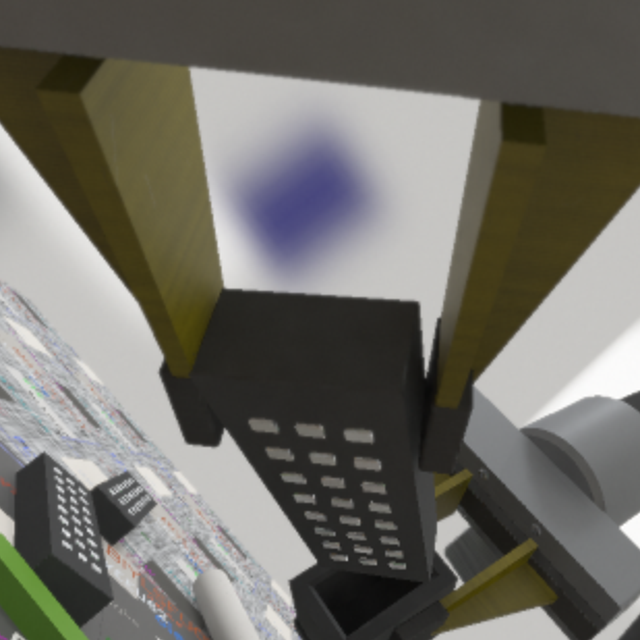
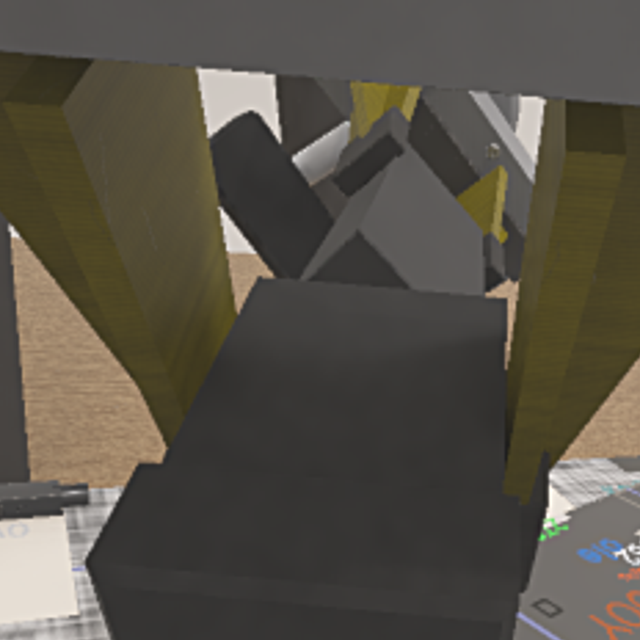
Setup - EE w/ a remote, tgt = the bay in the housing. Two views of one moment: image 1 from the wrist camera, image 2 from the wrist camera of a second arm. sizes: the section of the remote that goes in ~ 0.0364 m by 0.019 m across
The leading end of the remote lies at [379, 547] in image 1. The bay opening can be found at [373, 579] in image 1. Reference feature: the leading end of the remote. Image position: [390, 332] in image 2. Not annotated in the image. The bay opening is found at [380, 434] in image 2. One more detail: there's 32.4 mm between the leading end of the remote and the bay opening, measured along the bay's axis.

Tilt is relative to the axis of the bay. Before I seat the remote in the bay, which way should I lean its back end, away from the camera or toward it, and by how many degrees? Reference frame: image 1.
Away from the camera, by 8 degrees.
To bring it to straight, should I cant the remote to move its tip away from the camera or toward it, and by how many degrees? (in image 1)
Tip toward the camera, 8°
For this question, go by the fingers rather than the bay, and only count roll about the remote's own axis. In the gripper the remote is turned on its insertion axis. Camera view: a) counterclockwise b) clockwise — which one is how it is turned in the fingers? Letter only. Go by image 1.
b
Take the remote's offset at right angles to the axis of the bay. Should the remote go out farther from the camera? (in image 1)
Yes
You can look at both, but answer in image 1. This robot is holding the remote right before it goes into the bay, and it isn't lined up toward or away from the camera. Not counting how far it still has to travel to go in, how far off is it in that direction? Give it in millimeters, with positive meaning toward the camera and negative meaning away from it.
+1.7 mm
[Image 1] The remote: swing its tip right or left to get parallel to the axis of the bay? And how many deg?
7° left
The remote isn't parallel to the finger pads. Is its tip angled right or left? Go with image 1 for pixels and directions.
right
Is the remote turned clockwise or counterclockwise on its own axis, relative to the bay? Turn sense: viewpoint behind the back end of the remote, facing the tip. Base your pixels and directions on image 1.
clockwise
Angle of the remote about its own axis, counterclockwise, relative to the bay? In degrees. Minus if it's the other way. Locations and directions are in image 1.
-46
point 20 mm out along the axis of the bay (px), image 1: [375, 557]
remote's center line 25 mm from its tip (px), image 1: [370, 521]
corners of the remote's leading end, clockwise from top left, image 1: [334, 515], [436, 528], [428, 581], [323, 566]
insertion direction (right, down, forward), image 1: [-0.03, 0.60, 0.80]
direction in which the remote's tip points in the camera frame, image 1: [0.10, 0.49, 0.87]
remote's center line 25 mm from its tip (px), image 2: [400, 294]
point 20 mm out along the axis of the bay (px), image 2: [394, 368]
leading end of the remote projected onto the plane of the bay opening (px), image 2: [367, 433]
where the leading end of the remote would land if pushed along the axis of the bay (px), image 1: [377, 584]
